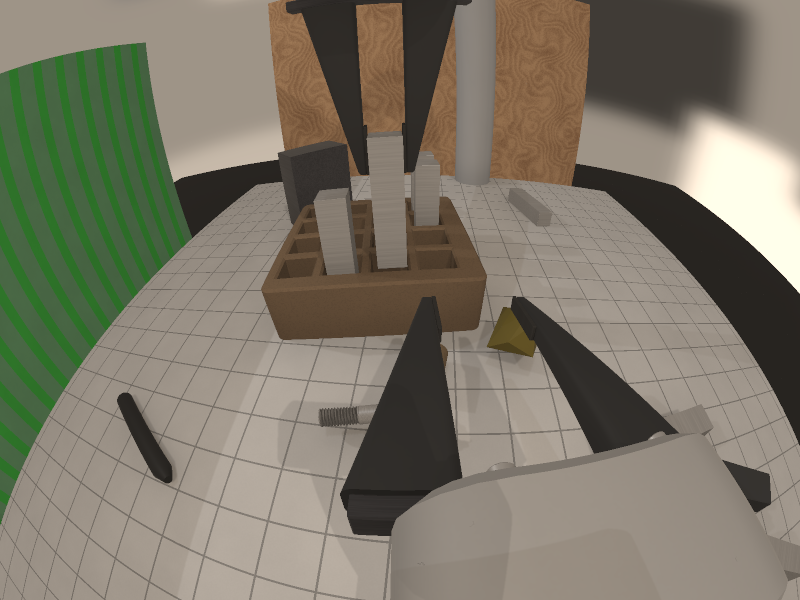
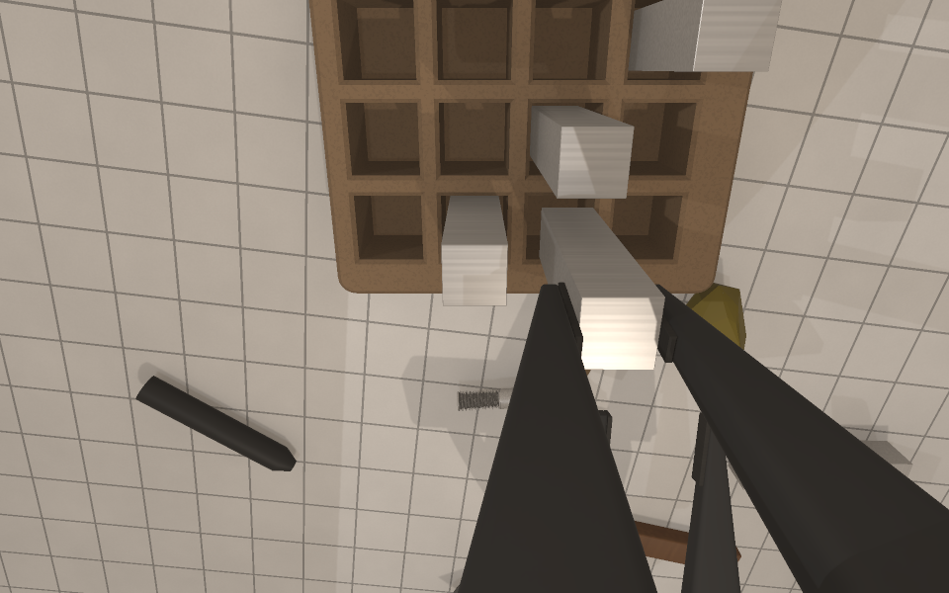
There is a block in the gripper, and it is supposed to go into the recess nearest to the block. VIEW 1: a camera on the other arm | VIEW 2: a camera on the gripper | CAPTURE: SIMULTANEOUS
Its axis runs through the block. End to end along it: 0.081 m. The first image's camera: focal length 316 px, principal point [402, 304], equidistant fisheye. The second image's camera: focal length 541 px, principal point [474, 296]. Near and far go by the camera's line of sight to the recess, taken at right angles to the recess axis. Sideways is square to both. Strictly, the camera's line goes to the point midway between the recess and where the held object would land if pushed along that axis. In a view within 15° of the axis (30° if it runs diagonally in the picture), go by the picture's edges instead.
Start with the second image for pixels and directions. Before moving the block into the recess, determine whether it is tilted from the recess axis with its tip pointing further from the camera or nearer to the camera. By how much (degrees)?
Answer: 0 degrees

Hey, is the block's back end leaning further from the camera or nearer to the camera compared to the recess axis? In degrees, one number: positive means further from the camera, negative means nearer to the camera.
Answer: 0

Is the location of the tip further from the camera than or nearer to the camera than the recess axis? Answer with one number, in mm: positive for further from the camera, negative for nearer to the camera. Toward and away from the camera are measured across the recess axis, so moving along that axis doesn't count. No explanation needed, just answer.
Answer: 2.0

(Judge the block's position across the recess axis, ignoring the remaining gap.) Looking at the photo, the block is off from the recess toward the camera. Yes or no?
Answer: No

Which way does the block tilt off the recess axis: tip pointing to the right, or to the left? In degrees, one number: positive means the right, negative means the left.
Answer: 0
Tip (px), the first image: [392, 260]
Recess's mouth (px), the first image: [389, 259]
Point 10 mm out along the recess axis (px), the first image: [388, 246]
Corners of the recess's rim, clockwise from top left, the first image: [371, 251], [406, 249], [408, 269], [370, 271]
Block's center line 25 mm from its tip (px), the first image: [390, 225]
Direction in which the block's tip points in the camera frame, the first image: [0.03, 0.76, 0.65]
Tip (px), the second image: [565, 232]
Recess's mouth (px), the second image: [560, 229]
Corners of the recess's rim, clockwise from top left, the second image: [528, 196], [596, 196], [590, 260], [526, 260]
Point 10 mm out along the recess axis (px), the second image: [564, 237]
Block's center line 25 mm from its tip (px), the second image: [577, 254]
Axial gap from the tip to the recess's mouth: 0.3 mm
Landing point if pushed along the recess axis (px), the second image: [565, 232]
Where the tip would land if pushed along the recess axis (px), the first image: [392, 260]

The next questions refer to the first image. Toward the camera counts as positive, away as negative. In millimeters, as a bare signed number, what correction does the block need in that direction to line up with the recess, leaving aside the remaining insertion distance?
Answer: -1.2
